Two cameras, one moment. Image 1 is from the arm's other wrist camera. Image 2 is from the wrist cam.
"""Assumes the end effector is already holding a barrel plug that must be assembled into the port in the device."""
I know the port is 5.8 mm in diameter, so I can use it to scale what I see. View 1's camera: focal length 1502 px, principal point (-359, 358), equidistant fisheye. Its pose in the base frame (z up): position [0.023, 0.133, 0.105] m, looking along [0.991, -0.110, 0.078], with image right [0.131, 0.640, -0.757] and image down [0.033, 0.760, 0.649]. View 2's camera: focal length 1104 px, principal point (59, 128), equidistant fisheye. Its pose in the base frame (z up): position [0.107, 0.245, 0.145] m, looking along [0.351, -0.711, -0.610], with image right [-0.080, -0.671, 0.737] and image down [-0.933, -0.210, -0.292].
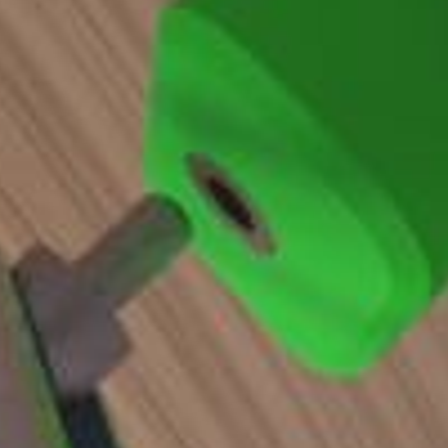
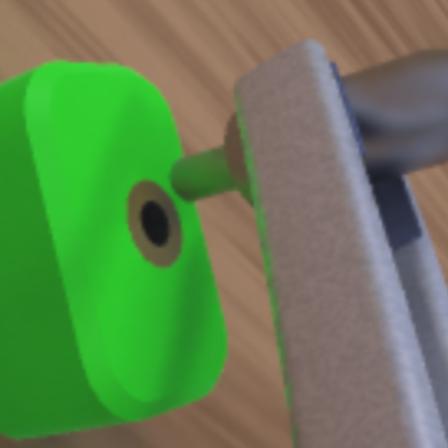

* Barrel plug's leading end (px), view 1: (176, 211)
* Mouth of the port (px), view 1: (231, 204)
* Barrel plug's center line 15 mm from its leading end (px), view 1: (48, 330)
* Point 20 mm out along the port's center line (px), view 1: (49, 366)
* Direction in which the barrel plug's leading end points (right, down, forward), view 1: [0.75, -0.66, -0.03]
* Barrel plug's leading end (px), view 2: (179, 182)
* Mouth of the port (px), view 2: (155, 223)
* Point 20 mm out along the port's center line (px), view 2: (298, 178)
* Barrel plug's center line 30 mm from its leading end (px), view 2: (400, 116)
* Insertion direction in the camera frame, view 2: [-0.74, 0.29, 0.61]
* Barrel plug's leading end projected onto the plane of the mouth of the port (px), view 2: (162, 187)
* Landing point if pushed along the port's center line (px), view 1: (198, 191)

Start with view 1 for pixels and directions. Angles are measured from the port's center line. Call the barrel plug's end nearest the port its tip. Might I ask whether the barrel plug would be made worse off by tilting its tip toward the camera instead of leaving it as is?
No

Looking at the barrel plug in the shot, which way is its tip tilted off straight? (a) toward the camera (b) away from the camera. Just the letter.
b

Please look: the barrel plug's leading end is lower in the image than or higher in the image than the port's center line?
Higher

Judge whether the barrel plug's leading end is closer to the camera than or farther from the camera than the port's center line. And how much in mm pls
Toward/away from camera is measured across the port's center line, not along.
Farther, 4.8 mm

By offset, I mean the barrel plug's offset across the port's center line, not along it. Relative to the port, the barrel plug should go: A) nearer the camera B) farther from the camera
A
